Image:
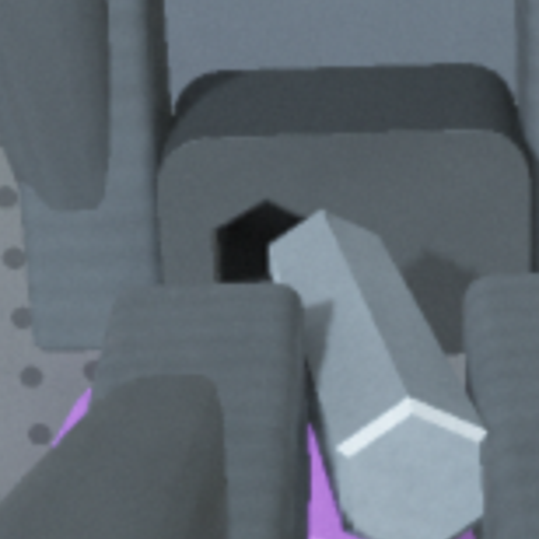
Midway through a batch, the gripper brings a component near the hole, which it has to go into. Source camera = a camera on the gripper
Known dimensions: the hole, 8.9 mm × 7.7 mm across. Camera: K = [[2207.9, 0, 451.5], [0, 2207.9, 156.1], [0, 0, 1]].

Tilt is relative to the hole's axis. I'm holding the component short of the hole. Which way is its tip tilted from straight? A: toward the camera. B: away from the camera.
B

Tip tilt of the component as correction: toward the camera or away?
As correction, the tip should be tilted 10° toward the camera.

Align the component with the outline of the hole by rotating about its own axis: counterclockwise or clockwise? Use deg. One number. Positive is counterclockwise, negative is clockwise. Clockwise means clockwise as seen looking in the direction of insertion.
-2

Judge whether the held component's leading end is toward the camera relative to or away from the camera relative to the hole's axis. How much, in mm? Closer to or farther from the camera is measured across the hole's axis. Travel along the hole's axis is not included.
Toward, 4.9 mm

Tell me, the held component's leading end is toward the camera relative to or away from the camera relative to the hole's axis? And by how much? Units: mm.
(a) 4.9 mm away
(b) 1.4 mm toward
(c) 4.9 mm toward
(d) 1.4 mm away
c

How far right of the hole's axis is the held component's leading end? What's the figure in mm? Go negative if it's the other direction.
+4.1

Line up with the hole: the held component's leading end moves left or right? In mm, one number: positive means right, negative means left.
-4.1

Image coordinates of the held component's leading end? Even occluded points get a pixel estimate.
(325, 269)

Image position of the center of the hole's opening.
(269, 258)

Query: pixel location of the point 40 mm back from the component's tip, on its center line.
(400, 446)

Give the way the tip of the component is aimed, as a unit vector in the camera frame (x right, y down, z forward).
[-0.15, -0.18, 0.97]

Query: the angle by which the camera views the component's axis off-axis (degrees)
14°

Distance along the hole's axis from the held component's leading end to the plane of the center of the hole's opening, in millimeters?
12.6 mm

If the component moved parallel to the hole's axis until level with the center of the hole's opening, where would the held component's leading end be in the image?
(327, 202)

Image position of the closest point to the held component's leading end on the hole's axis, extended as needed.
(263, 329)

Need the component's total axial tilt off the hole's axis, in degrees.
12°
